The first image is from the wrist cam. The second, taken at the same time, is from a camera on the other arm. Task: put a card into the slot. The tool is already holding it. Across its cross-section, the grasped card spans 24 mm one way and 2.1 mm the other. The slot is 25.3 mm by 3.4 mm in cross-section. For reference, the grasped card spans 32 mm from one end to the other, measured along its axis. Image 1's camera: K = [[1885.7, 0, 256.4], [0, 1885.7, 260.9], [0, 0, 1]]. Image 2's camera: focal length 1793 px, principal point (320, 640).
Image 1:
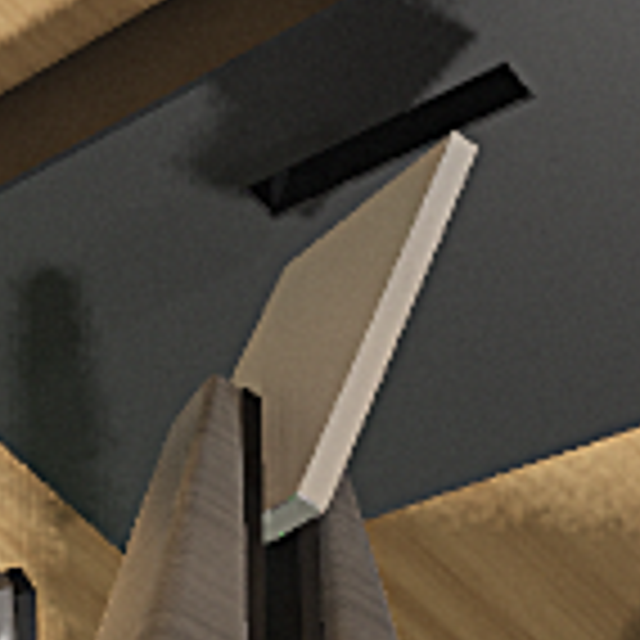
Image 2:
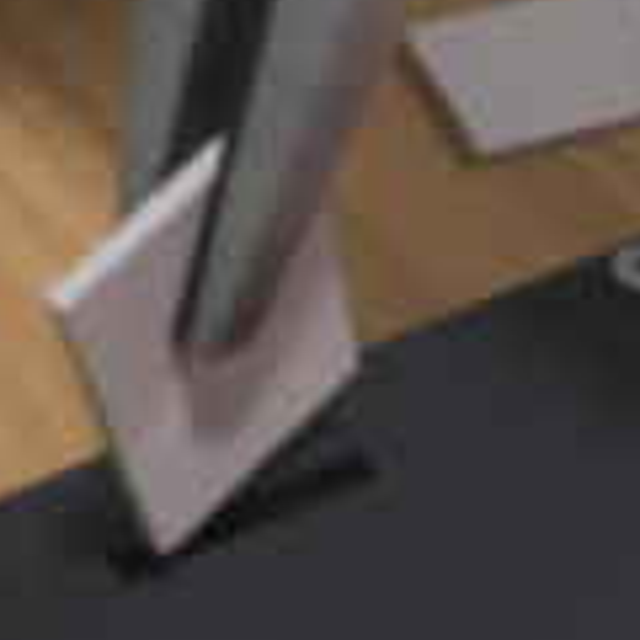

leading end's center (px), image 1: (376, 209)
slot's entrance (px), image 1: (382, 145)
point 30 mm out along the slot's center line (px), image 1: (306, 428)
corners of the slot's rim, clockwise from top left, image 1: (247, 190), (504, 65), (530, 97), (273, 218)
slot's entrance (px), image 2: (245, 512)
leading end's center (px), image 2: (254, 453)
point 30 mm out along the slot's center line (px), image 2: (242, 263)
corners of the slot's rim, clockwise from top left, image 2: (106, 554), (359, 447), (378, 473), (123, 582)
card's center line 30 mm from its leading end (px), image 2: (181, 211)
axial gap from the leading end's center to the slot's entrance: 8 mm
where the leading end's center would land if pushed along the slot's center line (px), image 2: (255, 510)
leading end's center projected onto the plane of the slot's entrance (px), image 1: (393, 143)
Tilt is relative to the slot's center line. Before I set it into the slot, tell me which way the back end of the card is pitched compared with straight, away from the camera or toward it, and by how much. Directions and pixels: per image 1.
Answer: Away from the camera by 8.0°
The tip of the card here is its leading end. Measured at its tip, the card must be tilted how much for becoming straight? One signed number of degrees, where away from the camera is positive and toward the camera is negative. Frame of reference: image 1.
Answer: +8.0°
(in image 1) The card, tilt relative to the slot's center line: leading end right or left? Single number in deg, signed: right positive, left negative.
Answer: 7.4
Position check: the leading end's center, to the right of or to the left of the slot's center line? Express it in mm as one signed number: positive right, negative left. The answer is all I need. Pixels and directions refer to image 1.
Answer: 1
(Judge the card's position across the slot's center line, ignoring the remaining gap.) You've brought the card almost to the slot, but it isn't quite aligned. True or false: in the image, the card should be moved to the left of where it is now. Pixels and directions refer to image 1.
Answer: True
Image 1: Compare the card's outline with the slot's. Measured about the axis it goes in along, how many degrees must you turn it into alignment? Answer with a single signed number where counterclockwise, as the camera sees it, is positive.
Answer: -17.4 degrees
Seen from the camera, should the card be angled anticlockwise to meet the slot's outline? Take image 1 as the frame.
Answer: No
